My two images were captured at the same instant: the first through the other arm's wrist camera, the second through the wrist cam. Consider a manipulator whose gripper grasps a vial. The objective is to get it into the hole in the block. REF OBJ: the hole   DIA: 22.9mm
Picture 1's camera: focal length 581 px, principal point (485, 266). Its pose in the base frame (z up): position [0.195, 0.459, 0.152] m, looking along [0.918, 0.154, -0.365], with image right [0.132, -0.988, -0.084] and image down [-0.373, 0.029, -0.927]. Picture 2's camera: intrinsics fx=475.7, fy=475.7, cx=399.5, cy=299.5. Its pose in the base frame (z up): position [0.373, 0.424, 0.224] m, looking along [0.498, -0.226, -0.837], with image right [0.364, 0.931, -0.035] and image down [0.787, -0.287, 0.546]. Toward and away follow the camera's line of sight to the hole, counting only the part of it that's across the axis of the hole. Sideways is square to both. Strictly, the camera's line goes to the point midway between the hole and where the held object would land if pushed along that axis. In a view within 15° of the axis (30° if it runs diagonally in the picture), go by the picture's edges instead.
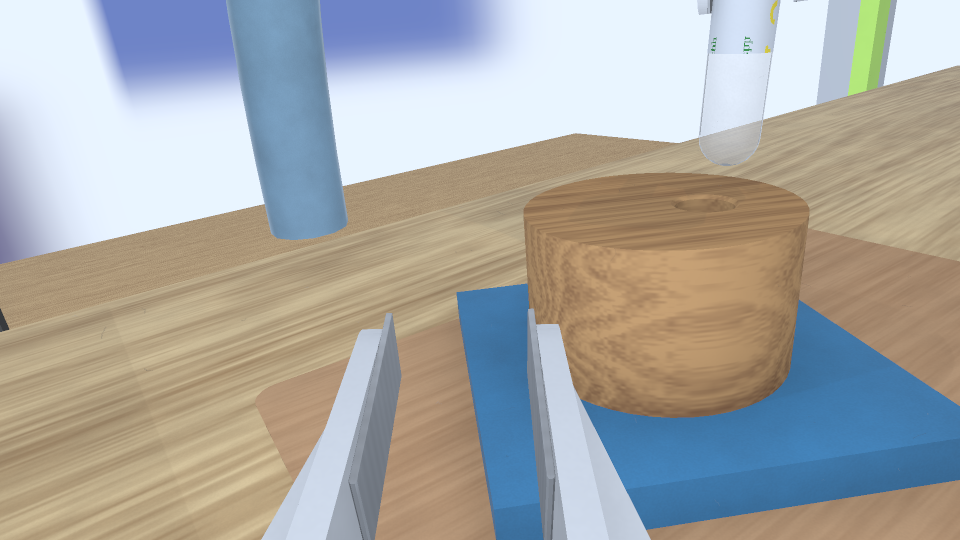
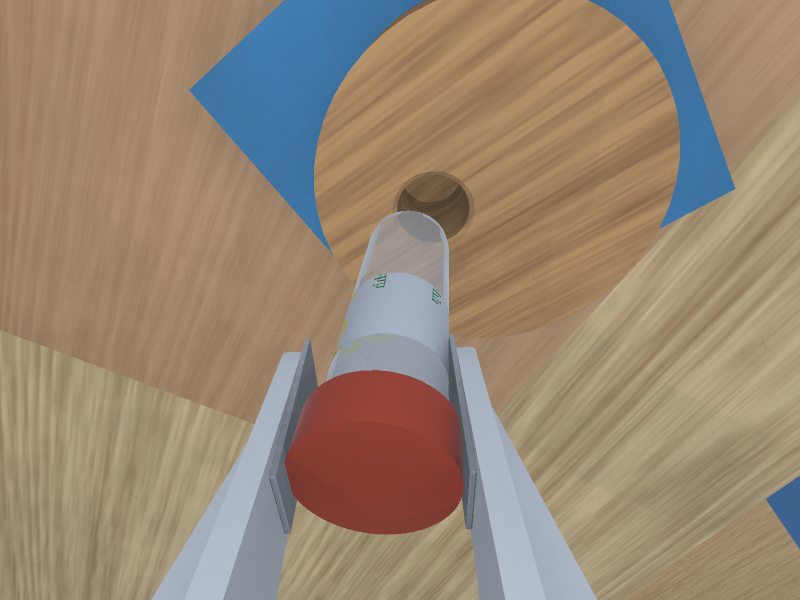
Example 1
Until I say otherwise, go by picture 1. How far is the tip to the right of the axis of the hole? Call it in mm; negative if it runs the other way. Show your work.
Tip at (725, 164), hole at (704, 202)
Gap along the axis ≈ 15.5 mm
Pushed straight in, it lands at (722, 203)
Its miss has a component of 18.1 px to the right
Scale that way ≈ 2.69 px/mm
Offset = 18.1 / 2.69 = 6.7 mm
Answer: 6.7
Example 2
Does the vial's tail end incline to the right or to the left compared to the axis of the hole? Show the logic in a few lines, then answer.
Tip at (725, 164)
50 mm back along its center line: (743, 24)
If it were straight, that would be at (735, 25)
The difference has a component of 8.1 px to the right
At about 3.09 px/mm, that's 8.1 / 3.09 = 2.6 mm
Its tail end leans asin(2.6 / 50) = 3° that way, so its tip points to the left
Answer: Right
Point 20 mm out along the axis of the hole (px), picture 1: (707, 153)
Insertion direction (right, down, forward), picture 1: [0.08, 0.93, 0.37]
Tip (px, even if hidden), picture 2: (411, 234)
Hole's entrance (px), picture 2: (433, 211)
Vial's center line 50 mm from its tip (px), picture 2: (394, 342)
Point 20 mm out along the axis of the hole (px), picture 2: (434, 239)
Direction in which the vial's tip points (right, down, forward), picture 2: [0.09, -0.55, 0.83]
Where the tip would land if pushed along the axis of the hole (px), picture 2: (411, 212)
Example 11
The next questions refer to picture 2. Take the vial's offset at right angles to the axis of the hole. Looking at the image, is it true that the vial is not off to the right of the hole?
Yes
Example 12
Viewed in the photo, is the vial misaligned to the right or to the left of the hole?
Left
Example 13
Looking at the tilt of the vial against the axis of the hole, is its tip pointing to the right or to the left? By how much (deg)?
Right, 3°
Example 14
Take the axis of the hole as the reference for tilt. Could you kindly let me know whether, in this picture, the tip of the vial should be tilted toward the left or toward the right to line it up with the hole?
The tip should be tilted toward the left.
